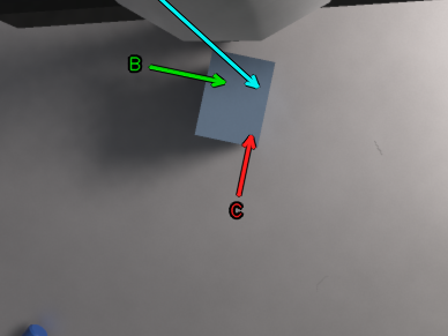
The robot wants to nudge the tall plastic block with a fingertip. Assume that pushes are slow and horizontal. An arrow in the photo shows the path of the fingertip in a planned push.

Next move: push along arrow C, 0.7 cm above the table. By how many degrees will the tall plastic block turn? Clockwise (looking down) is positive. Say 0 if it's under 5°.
-16
